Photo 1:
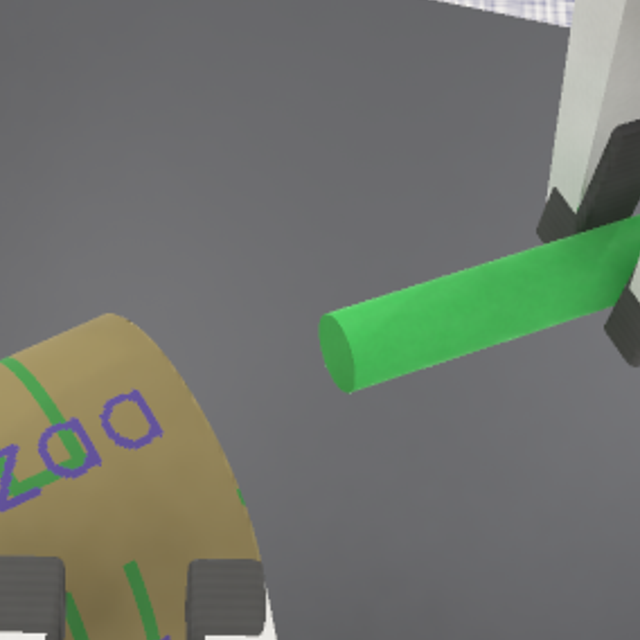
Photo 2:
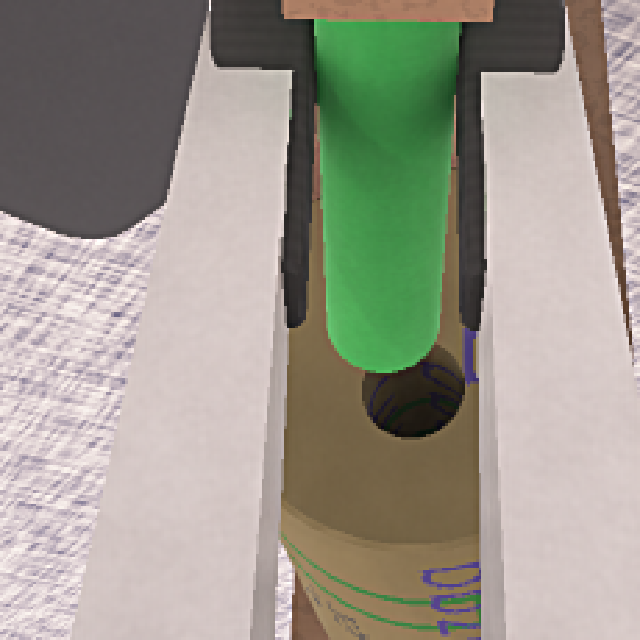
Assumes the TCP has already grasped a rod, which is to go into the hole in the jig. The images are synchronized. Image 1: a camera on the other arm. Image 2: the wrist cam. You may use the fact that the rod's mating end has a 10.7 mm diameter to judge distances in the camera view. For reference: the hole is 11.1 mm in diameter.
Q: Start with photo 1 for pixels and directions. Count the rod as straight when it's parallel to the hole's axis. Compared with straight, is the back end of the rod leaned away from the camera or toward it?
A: Toward the camera

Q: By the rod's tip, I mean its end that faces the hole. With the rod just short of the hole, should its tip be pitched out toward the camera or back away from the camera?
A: Out toward the camera

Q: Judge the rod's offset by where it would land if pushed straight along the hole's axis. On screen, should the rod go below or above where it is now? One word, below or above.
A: below

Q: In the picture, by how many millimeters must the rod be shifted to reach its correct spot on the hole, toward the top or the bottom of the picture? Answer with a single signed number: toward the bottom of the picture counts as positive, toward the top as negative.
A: +1.8 mm

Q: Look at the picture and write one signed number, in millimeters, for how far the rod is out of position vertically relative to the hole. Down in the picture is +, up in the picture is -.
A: -1.8 mm

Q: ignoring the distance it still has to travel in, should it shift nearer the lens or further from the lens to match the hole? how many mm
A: further from the lens, 3.7 mm

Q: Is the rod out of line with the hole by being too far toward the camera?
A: Yes

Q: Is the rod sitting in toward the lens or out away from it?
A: in

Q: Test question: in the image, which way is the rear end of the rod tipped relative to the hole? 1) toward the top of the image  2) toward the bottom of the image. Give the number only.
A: 2

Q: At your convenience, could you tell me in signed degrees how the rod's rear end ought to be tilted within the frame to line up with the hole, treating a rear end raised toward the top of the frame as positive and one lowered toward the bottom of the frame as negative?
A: +7°
